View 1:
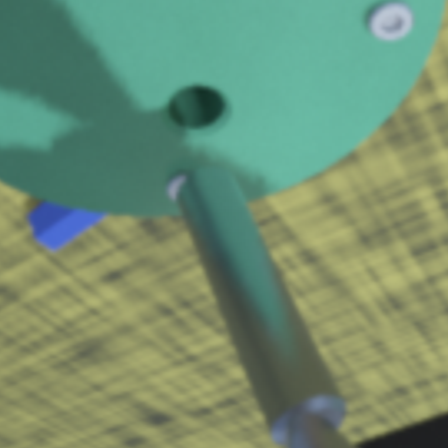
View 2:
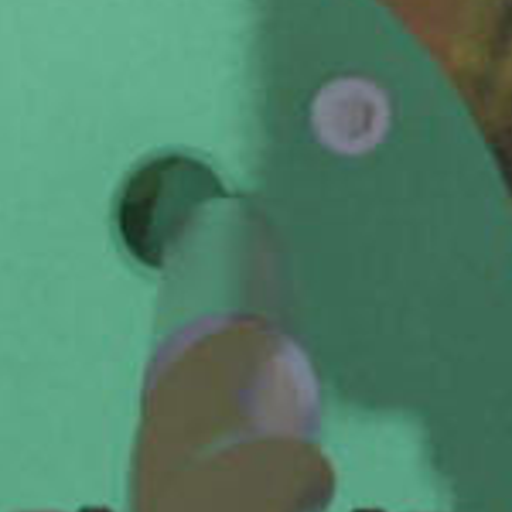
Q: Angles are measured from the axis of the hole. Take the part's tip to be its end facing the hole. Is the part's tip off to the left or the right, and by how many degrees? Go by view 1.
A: The left, 12.3°
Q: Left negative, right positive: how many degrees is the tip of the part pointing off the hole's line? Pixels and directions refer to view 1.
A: -12.3°
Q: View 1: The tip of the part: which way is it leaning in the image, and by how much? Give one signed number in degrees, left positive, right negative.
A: 12.3°
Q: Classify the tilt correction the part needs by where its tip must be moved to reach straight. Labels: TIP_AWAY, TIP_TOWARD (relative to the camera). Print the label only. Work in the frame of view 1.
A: TIP_TOWARD
